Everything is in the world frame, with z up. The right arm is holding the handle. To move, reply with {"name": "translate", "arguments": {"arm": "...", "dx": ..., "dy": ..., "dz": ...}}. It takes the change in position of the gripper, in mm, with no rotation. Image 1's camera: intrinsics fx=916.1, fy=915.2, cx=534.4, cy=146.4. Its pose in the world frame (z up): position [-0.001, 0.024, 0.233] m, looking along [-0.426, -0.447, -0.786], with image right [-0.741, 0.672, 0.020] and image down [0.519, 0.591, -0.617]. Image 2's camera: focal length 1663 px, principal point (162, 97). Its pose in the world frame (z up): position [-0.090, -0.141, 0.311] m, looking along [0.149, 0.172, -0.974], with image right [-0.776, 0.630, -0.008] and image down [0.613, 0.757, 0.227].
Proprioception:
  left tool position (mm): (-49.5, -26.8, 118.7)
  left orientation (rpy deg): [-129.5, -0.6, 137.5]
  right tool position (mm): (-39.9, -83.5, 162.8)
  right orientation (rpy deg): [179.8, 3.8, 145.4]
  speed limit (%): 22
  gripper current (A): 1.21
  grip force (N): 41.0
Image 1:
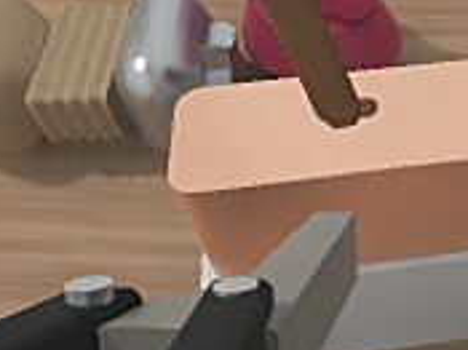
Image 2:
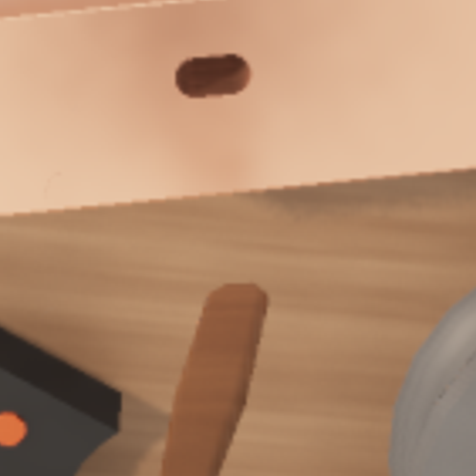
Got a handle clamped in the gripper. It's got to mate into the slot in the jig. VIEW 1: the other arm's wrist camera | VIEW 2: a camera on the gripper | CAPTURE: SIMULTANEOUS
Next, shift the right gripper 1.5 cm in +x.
{"name": "translate", "arguments": {"arm": "right", "dx": 15.0, "dy": 0.0, "dz": 0.0}}
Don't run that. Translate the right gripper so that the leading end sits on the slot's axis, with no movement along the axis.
{"name": "translate", "arguments": {"arm": "right", "dx": -12.5, "dy": -20.6, "dz": 0.0}}
